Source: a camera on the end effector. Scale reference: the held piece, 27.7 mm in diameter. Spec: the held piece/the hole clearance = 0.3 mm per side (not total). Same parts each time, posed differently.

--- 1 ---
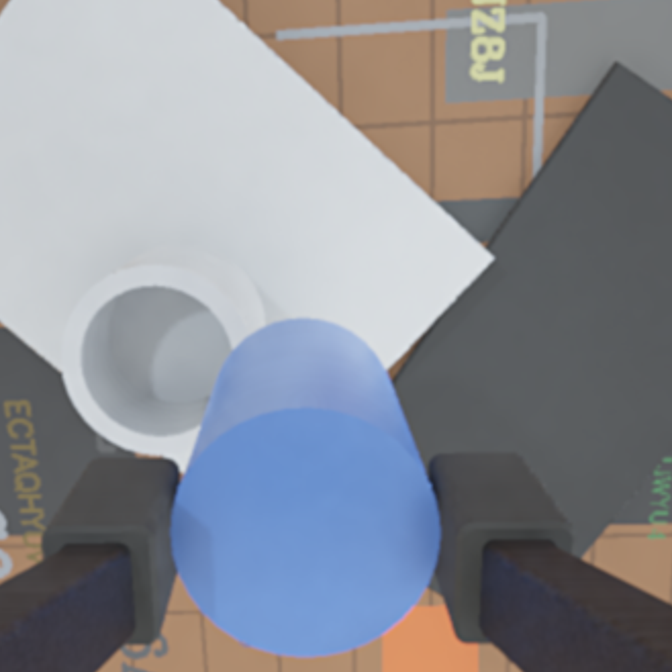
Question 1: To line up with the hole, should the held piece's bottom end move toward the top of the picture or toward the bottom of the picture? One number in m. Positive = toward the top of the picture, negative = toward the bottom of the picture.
0.000
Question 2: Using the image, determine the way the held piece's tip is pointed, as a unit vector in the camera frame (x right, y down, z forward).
[0.05, -0.30, 0.95]

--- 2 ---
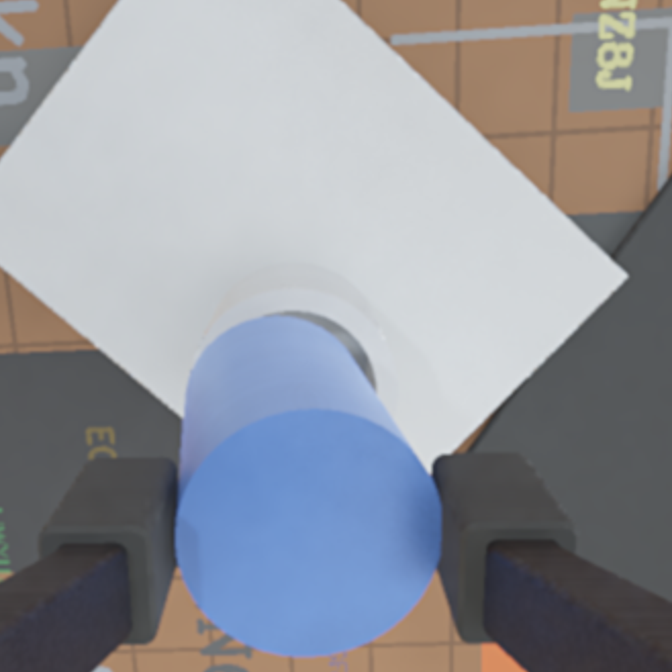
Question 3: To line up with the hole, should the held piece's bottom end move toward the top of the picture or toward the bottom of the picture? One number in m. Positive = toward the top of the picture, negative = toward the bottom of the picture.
-0.002
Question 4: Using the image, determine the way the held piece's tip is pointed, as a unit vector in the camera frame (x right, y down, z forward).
[-0.04, -0.30, 0.95]

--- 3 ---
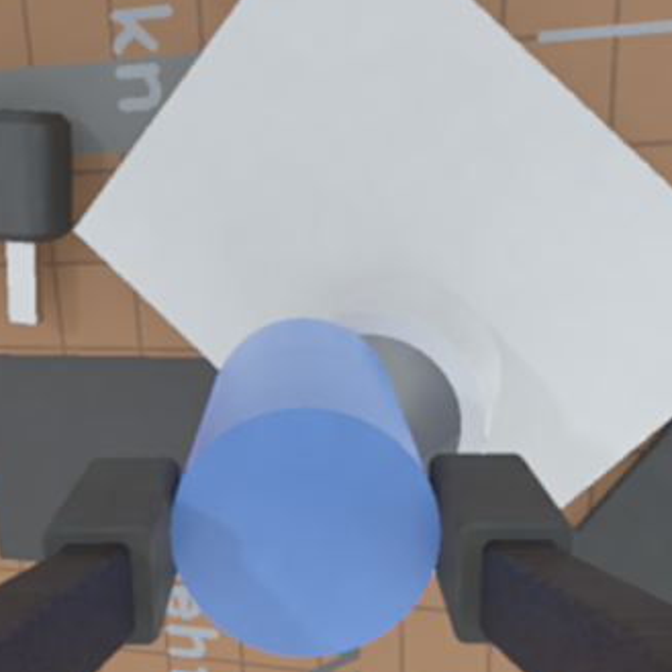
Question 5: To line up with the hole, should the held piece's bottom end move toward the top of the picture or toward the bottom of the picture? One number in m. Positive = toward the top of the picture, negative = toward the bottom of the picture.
-0.003
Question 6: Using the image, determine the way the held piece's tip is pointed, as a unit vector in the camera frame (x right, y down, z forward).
[0.05, -0.30, 0.95]

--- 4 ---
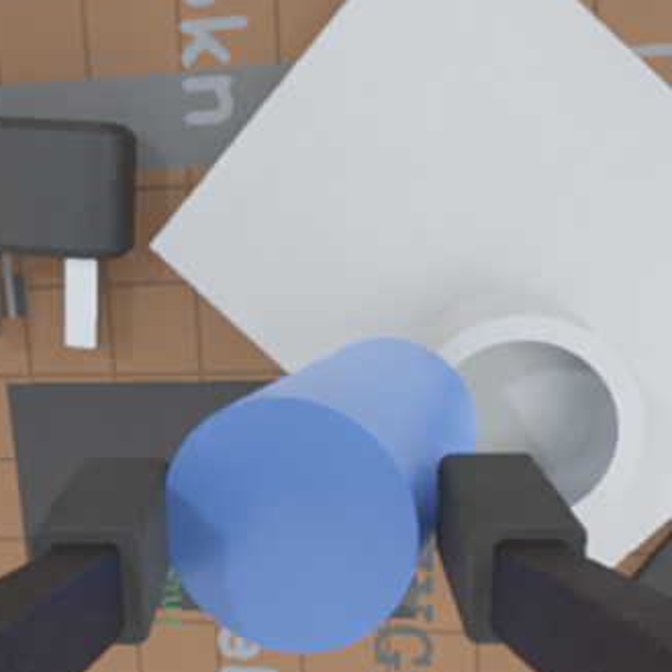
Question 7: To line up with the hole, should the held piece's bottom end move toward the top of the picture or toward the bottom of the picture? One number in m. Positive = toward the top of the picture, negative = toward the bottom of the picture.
0.000
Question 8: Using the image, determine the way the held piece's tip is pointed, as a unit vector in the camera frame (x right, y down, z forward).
[0.33, -0.22, 0.92]

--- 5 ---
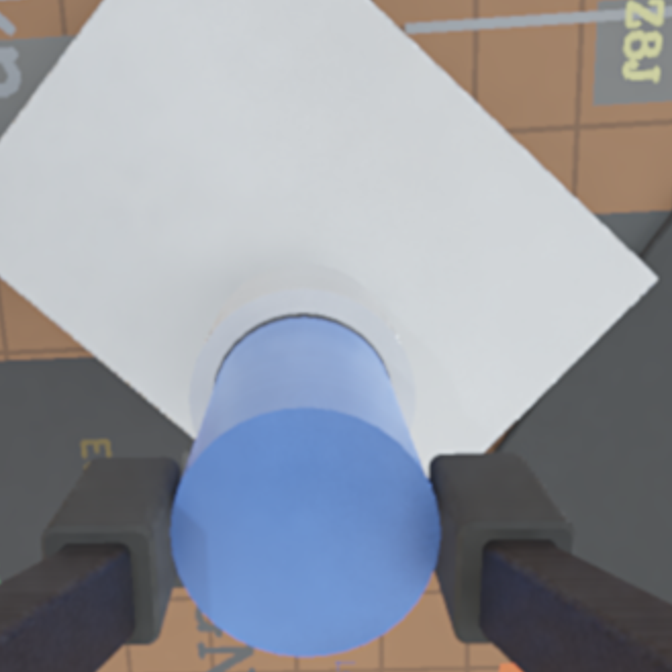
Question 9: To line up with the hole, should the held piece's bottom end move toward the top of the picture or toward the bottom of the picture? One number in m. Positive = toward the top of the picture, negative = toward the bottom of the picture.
0.000
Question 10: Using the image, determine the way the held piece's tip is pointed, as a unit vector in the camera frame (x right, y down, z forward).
[0.05, -0.29, 0.95]

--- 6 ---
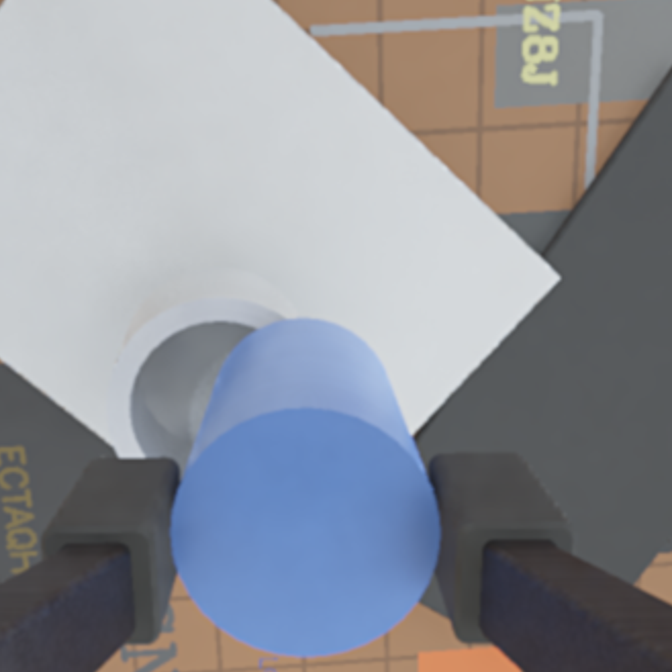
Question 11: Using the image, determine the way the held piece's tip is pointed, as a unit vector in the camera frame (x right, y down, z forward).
[0.05, -0.30, 0.95]

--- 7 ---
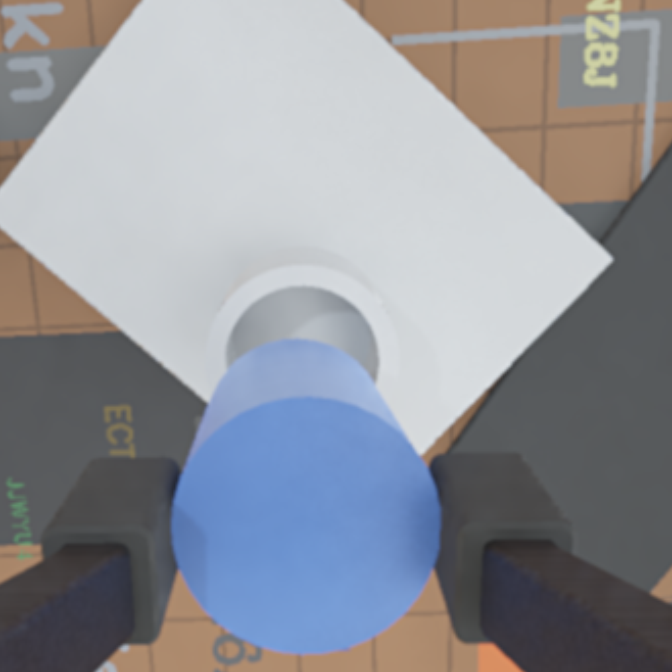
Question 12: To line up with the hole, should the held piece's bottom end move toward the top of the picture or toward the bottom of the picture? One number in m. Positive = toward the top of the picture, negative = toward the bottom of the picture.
0.004
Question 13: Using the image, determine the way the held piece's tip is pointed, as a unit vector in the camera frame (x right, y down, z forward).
[0.03, -0.22, 0.98]
